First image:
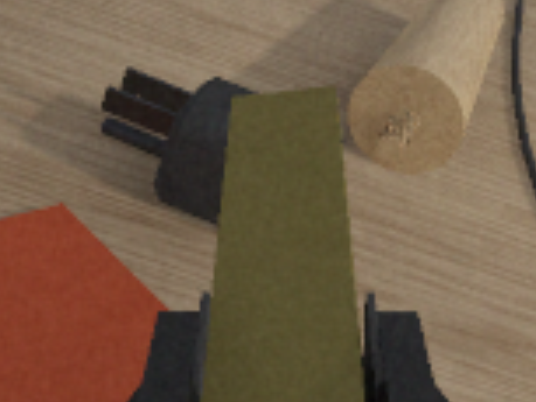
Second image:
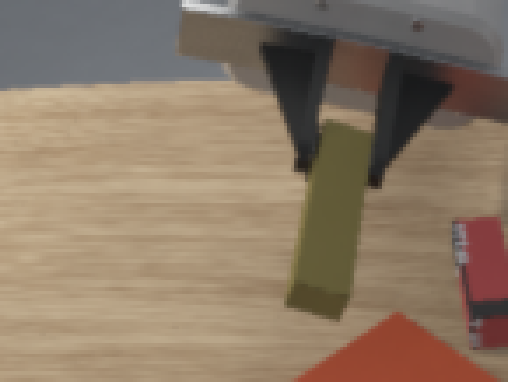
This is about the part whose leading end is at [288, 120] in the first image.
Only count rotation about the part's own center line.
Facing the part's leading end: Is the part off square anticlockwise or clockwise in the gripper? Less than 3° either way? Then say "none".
Clockwise

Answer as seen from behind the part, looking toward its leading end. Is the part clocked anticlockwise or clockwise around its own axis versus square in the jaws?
Anticlockwise
